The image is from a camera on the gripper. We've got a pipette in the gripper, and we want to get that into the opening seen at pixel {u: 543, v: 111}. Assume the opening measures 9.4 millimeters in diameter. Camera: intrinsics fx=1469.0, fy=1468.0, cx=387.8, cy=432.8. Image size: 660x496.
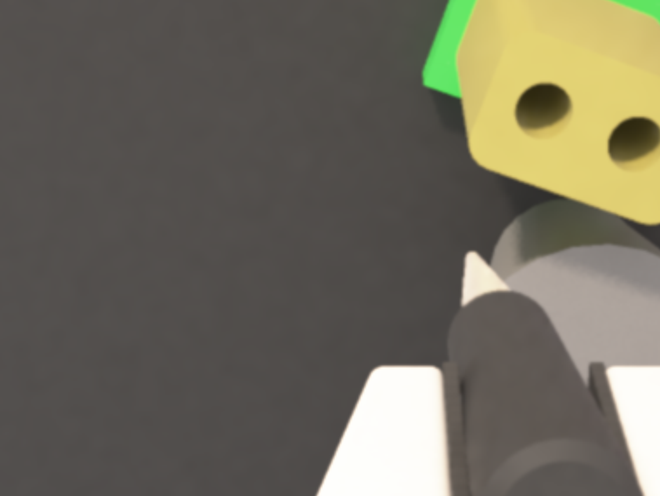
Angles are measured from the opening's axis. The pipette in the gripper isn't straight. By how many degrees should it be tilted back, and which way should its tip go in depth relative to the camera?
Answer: 13.3°, tip toward the camera
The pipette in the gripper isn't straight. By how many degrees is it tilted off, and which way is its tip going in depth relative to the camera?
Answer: 13.3°, tip away from the camera
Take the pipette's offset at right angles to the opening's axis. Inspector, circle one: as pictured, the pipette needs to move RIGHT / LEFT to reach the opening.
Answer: Right
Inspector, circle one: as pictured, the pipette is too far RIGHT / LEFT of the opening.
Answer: Left
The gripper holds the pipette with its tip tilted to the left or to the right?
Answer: The tip is tilted to the left.
